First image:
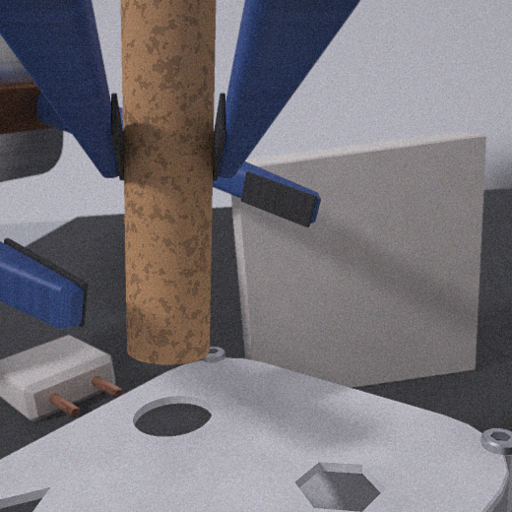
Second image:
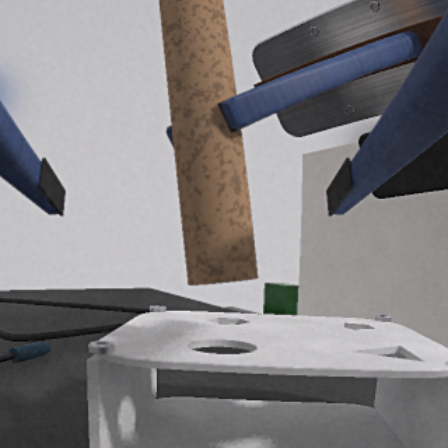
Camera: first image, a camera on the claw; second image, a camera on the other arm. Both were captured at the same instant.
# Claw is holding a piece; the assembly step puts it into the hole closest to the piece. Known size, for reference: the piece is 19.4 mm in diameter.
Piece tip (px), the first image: (168, 350)
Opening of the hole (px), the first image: (172, 415)
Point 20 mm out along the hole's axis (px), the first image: (162, 340)
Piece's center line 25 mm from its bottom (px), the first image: (168, 245)
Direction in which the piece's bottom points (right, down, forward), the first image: [0.00, 0.96, 0.27]
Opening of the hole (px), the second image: (222, 346)
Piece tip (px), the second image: (223, 281)
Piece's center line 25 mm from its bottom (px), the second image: (213, 192)
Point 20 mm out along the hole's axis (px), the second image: (224, 274)
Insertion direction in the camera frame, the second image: [-0.03, 0.99, 0.13]
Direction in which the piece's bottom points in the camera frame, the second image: [0.10, 0.99, 0.08]
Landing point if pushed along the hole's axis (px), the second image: (220, 345)
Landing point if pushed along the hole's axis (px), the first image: (177, 415)
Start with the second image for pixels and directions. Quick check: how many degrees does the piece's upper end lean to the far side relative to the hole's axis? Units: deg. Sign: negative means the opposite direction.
2
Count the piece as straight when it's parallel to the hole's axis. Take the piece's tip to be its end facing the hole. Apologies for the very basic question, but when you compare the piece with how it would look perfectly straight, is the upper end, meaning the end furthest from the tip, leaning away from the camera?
Yes
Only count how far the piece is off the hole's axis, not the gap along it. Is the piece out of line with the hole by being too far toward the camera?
No
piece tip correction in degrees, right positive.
-8
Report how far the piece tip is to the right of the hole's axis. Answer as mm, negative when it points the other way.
-0.4
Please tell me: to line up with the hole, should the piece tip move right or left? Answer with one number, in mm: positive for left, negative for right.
-0.4
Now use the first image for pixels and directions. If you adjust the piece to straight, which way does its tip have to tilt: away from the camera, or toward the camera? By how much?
Away from the camera, 4 degrees
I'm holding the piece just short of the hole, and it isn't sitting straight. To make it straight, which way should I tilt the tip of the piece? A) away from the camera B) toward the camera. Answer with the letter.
A
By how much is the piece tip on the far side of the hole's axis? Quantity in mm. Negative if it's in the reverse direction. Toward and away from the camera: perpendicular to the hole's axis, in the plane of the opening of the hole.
-0.7
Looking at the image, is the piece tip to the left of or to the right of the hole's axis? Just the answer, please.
Right
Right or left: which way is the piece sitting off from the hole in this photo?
right
